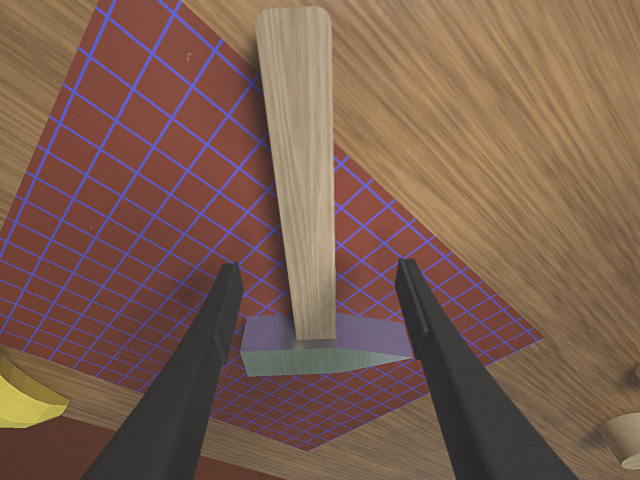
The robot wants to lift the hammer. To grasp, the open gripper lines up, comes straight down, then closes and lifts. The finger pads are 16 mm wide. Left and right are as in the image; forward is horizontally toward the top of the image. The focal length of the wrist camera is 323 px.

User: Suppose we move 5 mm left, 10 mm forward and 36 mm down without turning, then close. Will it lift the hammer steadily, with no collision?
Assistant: No.
